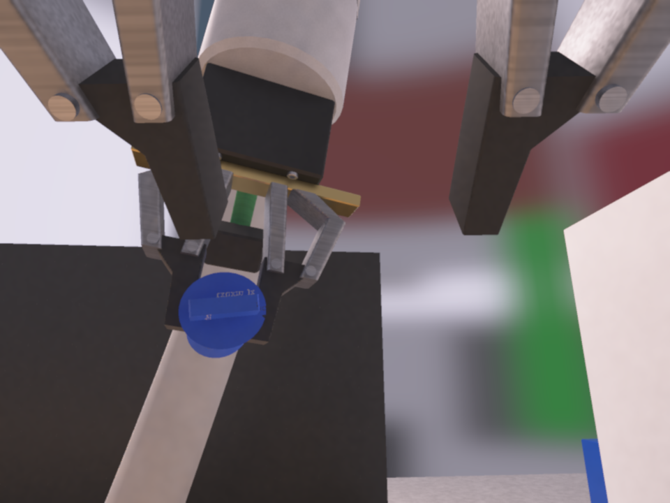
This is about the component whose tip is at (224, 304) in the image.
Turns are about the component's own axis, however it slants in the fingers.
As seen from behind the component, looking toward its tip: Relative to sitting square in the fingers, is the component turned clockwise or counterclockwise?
Clockwise
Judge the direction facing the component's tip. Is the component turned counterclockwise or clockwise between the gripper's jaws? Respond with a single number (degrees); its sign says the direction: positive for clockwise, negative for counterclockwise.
-16
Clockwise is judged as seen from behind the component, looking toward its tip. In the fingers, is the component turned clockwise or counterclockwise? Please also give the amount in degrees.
16° clockwise
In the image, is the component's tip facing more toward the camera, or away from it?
Toward
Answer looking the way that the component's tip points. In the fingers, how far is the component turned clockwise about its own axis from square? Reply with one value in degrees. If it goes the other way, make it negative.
+16
